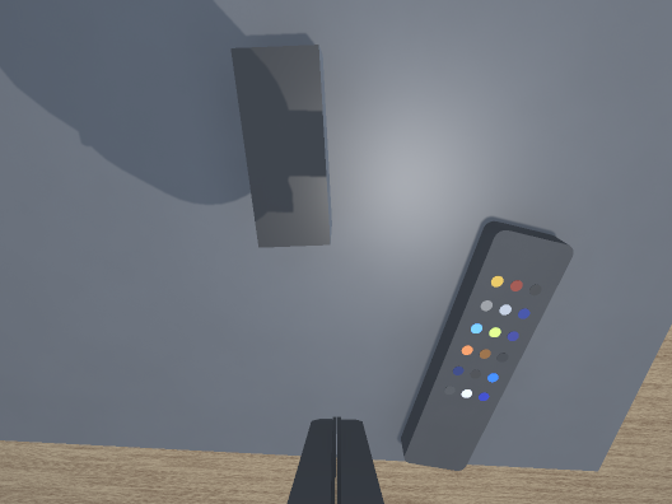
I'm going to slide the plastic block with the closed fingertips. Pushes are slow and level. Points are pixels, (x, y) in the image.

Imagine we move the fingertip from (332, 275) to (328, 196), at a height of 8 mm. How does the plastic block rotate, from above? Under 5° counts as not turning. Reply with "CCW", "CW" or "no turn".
CCW
